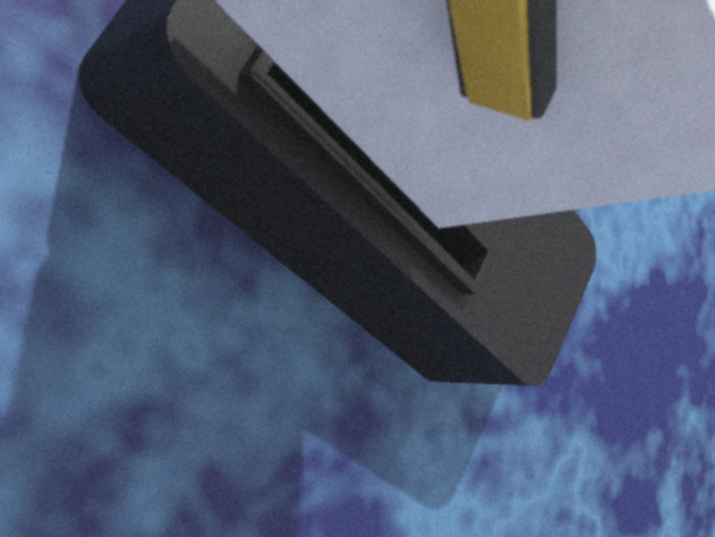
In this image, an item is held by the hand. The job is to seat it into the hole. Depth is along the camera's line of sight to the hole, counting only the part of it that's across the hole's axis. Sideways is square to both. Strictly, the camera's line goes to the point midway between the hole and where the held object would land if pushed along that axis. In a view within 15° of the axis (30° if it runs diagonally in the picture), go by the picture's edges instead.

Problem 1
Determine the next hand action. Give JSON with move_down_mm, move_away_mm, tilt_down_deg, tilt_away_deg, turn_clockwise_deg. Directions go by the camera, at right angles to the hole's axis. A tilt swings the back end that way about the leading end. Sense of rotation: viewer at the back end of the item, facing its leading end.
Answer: {"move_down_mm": 12.7, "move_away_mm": 12.4, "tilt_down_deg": 0, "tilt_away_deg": 0, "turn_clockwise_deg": 0}
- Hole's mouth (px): (393, 174)
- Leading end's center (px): (342, 110)
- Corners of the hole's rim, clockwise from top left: (288, 39), (489, 251), (475, 280), (267, 73)
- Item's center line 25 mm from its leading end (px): (438, 81)
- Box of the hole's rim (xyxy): [267, 39, 489, 280]
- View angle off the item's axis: 38°
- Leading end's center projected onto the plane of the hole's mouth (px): (320, 117)
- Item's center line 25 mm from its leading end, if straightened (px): (438, 81)
